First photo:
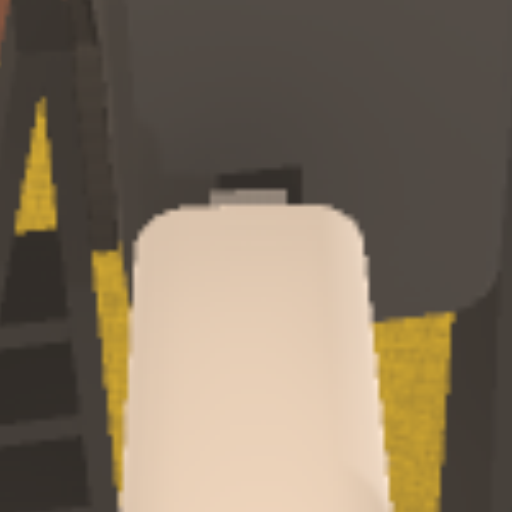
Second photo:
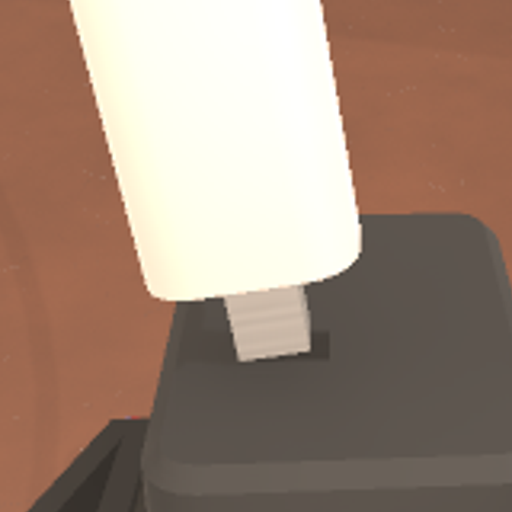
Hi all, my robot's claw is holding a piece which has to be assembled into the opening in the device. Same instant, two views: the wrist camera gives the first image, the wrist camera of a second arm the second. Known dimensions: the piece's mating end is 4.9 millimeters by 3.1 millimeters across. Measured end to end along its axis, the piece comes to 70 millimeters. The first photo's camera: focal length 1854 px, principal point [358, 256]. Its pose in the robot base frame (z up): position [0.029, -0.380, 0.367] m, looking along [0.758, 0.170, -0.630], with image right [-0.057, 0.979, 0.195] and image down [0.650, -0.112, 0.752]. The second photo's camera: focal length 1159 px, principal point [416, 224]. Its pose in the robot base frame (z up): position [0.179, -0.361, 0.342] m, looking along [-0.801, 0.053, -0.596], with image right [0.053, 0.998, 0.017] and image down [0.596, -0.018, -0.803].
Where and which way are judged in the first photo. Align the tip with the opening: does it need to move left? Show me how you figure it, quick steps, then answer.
Tip at [248, 208], opening at [261, 192]
Gap along the axis ≈ 0.6 mm
Pushed straight in, it lands at [247, 203]
Its miss has a component of 15.6 px left
Scale that way ≈ 15.32 px/mm
Offset = 15.6 / 15.32 = 1.0 mm
Final answer: no
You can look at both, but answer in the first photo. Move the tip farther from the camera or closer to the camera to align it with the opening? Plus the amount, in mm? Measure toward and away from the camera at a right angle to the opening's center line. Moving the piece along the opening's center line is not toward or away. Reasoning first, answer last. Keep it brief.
The first photo: tip at [248, 208], opening at [261, 192]
The second photo: tip at [276, 345], opening at [290, 345]
Let g be the gap along the axis, d the offset away from the first photo's camera, and s the offset to the right in the first photo
s ≈ -1.0 mm
In the first photo it looks 0.8 mm out along the axis: 0.63 g + 0.77 d + 0.01 s = 0.8
In the second photo it looks 0.1 mm out along the axis: 0.84 g - 0.54 d + 0.07 s = 0.1
Solving: g = 0.6 mm, d = 0.6 mm
Final answer: closer, 0.6 mm
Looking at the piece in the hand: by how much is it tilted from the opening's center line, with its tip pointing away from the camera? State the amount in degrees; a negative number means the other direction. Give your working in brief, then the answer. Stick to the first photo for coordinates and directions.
If it were straight, the piece would be seen about 40° from end-on
It's seen about 36° from end-on
Its tail end leans 40 - 36 = 4° closer to the camera, so its tip points farther from the camera
Final answer: 4
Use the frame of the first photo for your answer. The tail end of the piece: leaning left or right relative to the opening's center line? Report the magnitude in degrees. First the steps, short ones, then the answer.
Tip at [248, 208]
20 mm back along its center line: [254, 417]
If it were straight, that would be at [304, 425]
The difference has a component of 46.2 px left
At about 17.6 px/mm, that's 46.2 / 17.6 = 2.6 mm
Its tail end leans asin(2.6 / 20) = 7° that way, so its tip points right
Final answer: left, 7°
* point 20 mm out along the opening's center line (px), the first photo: [317, 406]
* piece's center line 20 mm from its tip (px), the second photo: [216, 71]
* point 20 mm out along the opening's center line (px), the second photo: [276, 77]
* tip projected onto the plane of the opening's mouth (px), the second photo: [276, 352]
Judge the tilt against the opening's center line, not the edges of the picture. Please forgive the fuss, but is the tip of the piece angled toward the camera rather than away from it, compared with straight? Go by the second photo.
Yes
